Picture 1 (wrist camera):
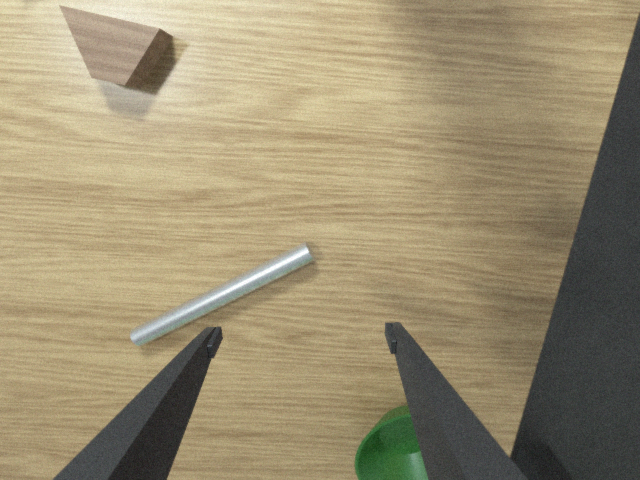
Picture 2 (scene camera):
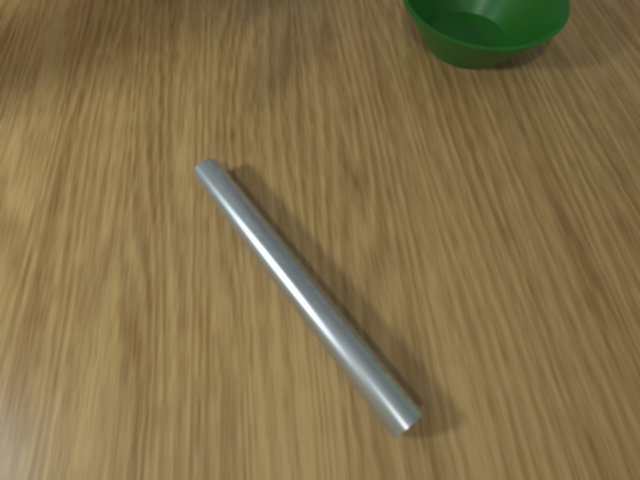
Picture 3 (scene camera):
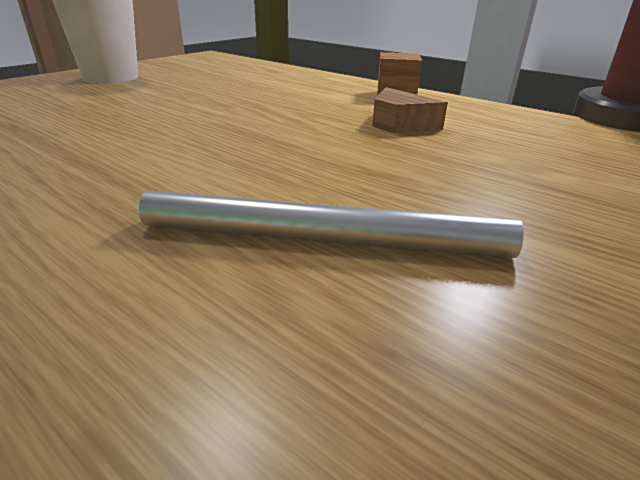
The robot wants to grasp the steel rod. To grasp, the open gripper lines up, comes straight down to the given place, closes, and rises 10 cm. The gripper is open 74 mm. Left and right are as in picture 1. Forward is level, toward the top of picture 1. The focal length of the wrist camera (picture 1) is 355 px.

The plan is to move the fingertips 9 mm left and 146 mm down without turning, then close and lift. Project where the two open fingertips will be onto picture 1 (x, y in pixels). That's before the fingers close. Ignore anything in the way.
[257, 237] and [344, 234]

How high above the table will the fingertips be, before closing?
11 mm

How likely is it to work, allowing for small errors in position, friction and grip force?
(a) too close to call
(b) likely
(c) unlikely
c
